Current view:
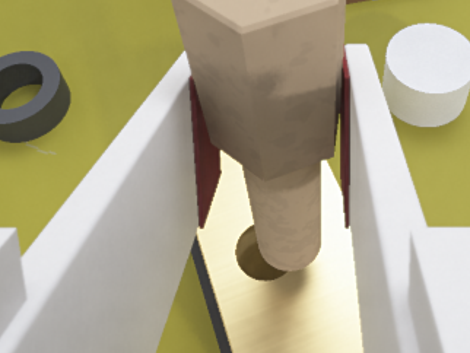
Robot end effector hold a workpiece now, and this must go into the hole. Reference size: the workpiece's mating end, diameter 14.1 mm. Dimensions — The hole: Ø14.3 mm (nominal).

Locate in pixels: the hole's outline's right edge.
(296, 245)
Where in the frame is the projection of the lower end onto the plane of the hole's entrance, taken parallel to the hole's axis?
(291, 254)
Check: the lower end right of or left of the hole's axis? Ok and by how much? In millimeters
5.7 mm right
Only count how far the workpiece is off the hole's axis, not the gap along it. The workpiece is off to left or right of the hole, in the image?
Right
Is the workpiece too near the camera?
Yes
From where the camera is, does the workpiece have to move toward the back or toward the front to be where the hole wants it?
back
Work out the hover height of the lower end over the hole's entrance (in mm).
8.9
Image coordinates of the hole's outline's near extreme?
(270, 280)
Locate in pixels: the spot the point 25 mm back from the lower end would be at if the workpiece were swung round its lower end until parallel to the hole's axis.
(284, 186)
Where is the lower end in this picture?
(290, 239)
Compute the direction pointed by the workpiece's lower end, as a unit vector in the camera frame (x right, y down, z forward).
[0.04, 0.61, 0.79]
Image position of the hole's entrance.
(266, 250)
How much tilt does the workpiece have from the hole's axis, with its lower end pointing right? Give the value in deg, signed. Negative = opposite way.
0.0
